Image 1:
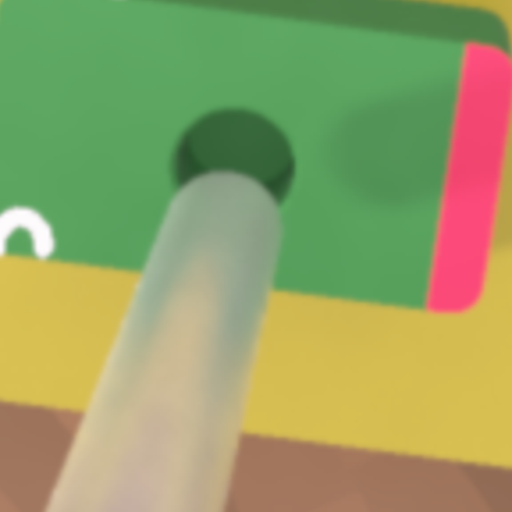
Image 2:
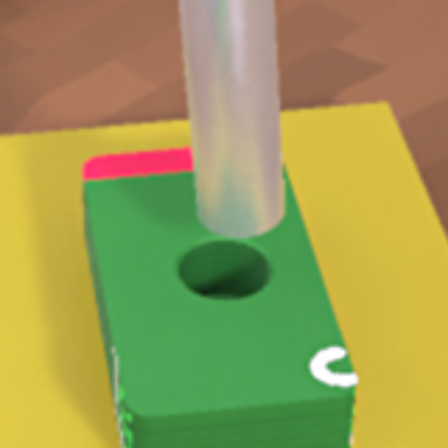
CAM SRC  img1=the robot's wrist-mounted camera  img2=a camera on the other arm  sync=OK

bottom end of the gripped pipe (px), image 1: [223, 229]
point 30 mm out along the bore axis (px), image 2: [228, 97]

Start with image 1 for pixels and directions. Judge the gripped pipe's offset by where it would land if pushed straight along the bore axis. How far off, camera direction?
2 mm too far from the camera.
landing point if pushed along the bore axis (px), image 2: [239, 264]
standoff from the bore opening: 10 mm

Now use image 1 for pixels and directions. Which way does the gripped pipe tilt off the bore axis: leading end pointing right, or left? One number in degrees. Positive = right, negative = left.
1.3
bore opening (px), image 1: [234, 169]
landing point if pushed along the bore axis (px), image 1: [233, 188]
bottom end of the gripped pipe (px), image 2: [241, 209]
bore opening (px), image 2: [224, 266]
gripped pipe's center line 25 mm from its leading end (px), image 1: [192, 332]
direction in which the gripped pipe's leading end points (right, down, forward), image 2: [0.09, 0.80, 0.59]
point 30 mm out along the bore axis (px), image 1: [201, 301]

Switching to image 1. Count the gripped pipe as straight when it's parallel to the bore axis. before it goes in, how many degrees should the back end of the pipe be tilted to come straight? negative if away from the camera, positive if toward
-4.4°
